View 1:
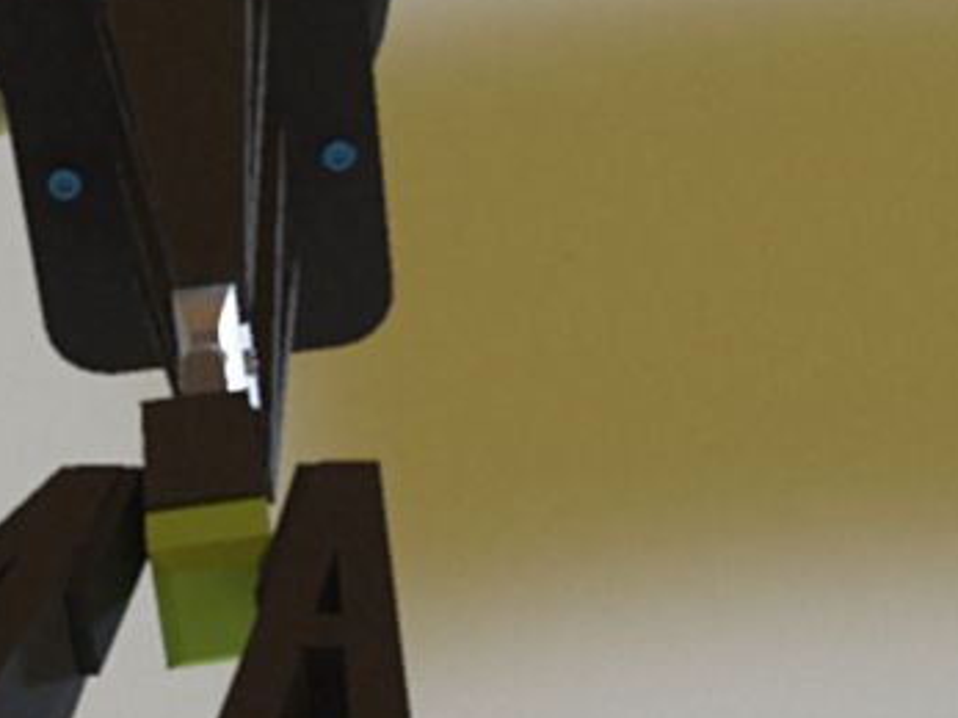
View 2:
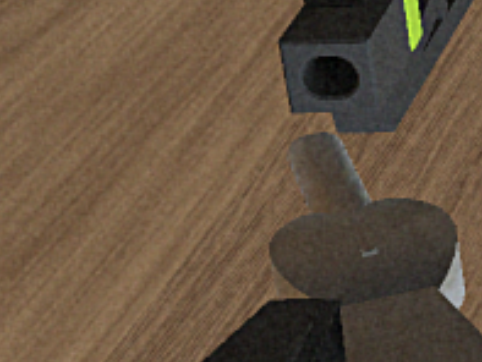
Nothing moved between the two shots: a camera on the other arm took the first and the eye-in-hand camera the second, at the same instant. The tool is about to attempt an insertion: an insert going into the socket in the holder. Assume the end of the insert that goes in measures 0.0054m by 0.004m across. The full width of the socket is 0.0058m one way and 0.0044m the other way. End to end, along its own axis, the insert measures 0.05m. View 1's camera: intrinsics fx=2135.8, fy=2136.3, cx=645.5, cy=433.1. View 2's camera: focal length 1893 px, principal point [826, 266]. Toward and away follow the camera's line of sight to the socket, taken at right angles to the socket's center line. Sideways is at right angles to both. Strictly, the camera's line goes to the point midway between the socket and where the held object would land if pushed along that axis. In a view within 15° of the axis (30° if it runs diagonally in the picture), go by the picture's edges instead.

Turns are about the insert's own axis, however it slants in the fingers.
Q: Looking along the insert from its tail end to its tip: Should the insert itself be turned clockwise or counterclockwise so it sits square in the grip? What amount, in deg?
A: 0.3 deg counterclockwise
